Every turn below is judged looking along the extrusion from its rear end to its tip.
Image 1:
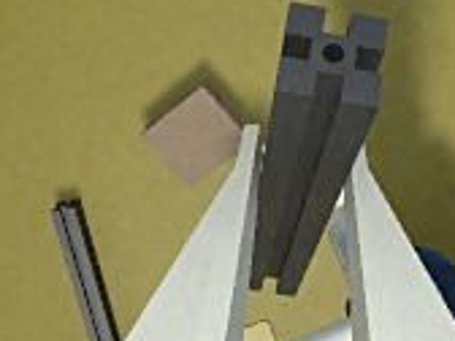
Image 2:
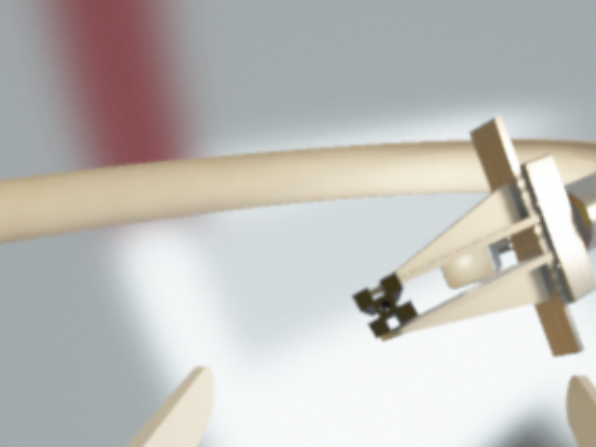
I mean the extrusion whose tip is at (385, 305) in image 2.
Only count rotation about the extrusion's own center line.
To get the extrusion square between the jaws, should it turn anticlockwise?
Yes

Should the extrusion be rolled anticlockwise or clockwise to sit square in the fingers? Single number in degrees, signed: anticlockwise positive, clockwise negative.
7
